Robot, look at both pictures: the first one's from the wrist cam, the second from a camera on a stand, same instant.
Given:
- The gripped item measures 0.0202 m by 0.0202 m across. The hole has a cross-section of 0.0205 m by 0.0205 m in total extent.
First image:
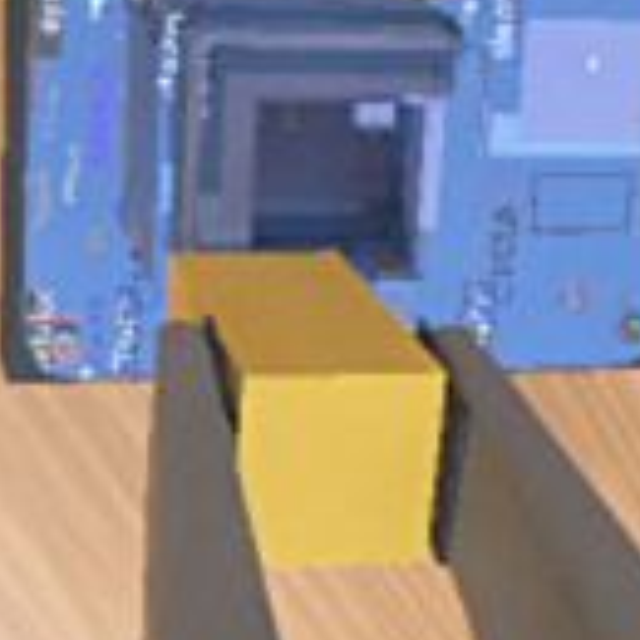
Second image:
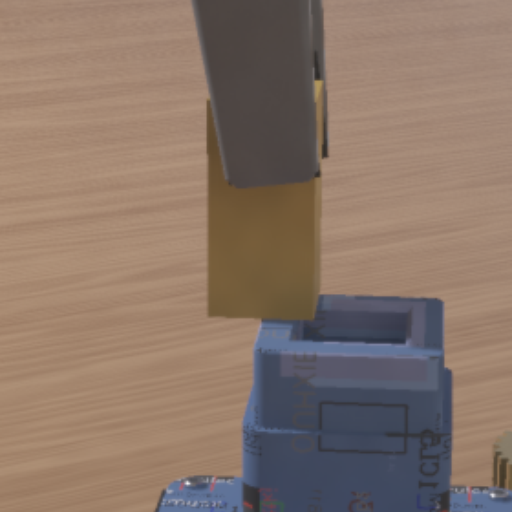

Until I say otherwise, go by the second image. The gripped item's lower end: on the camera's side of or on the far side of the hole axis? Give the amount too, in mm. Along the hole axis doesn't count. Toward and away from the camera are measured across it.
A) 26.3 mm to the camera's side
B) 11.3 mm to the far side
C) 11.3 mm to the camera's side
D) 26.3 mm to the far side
B
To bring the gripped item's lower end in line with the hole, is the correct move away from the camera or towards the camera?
towards
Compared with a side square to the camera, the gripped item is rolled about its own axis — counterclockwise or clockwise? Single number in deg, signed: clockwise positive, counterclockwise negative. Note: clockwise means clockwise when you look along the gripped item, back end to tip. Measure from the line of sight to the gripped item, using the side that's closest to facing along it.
5
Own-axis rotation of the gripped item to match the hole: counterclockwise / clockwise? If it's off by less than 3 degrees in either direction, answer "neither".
neither
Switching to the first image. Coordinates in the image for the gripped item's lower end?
[248, 334]
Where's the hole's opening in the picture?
[340, 190]
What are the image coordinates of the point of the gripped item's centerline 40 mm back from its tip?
[332, 463]
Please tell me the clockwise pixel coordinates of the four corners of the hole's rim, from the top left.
[260, 104], [429, 105], [417, 273], [251, 275]
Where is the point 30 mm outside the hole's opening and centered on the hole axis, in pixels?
[415, 261]
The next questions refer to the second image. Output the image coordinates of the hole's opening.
[352, 322]
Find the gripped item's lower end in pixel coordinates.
[265, 302]
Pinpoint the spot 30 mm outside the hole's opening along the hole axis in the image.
[355, 169]
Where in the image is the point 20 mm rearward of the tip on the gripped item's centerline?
[266, 203]
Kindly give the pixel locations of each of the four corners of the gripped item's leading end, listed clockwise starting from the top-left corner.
[220, 284], [320, 288], [313, 320], [207, 317]
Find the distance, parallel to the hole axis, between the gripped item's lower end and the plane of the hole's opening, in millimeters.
0.2 mm
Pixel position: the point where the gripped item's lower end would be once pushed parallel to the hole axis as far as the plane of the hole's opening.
[265, 303]
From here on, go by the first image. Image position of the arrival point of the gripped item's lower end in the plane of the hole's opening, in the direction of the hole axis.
[248, 334]
